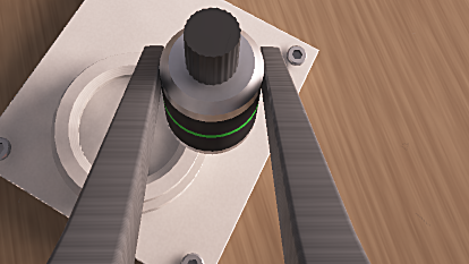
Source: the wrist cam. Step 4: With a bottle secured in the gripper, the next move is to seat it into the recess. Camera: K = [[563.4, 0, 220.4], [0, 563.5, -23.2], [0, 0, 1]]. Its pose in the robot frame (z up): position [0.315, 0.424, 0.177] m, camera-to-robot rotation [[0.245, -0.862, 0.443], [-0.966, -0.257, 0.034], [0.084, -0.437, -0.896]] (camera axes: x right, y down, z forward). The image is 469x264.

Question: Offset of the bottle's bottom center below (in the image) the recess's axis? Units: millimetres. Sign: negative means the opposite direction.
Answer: -0.8

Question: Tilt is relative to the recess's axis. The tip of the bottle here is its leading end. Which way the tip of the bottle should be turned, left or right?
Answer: It should be turned to the left.

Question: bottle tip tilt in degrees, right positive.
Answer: 4

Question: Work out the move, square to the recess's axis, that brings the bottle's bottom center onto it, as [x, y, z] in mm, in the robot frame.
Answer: [-5.7, 19.6, 0.0]

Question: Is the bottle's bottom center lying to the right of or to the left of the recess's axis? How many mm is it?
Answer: 20.4 mm right

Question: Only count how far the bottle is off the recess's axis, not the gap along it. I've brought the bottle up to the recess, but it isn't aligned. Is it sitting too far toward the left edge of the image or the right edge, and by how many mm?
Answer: The right edge, 20.4 mm

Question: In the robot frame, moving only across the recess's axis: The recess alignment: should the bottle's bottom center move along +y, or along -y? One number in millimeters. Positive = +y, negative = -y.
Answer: 19.6

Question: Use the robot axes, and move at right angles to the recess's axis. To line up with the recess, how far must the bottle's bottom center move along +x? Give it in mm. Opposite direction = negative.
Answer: -5.7

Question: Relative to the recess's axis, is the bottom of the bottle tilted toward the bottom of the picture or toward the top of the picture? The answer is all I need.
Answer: Down

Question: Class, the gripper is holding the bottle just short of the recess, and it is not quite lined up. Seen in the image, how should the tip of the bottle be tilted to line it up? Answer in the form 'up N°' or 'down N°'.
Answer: up 10°
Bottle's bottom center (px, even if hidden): [211, 112]
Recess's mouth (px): [130, 123]
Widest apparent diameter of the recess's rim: 110 px
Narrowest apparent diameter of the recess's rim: 104 px
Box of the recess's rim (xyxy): [76, 72, 182, 179]
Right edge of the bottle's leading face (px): [247, 112]
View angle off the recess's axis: 12°
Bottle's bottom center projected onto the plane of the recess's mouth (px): [208, 122]
